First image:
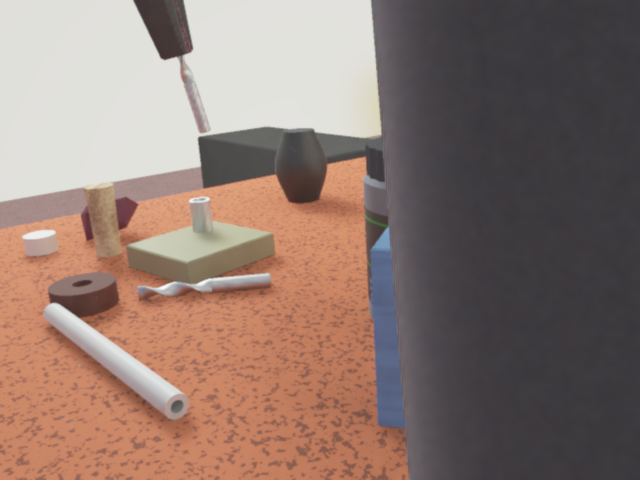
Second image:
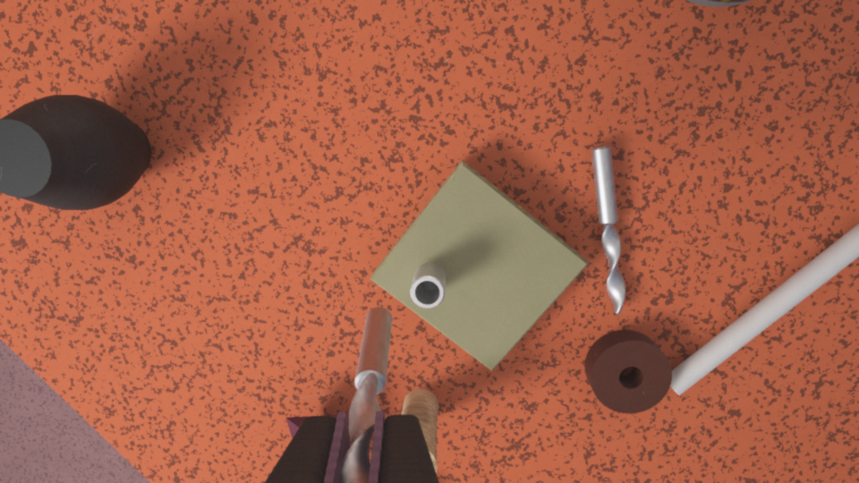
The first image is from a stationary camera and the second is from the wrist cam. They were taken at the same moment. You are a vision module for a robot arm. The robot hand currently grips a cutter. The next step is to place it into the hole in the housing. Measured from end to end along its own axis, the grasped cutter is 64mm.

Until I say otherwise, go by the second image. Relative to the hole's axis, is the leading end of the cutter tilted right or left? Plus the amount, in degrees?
6° left

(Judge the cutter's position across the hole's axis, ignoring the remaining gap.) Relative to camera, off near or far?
Near

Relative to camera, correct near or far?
Far

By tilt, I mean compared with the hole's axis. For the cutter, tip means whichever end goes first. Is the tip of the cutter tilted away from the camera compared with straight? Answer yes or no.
no

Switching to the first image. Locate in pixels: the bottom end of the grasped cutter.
(205, 132)

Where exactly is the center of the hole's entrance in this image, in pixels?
(199, 199)

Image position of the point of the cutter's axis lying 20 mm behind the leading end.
(194, 97)

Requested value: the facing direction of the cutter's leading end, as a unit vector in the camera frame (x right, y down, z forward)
[0.26, 0.91, 0.33]

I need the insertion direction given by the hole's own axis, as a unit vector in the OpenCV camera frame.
[0.06, 0.95, 0.29]

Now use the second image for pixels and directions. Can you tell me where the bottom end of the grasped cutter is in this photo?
(379, 316)

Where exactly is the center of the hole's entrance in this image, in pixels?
(427, 292)

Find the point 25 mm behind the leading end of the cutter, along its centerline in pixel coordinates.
(371, 374)

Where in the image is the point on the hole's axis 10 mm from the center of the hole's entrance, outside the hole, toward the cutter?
(425, 302)

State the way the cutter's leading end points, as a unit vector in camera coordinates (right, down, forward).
[-0.01, -0.41, 0.91]

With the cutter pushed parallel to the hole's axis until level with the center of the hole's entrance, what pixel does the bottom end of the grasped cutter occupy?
(394, 278)

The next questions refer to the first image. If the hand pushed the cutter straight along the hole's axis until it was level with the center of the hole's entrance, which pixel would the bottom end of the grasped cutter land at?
(212, 194)
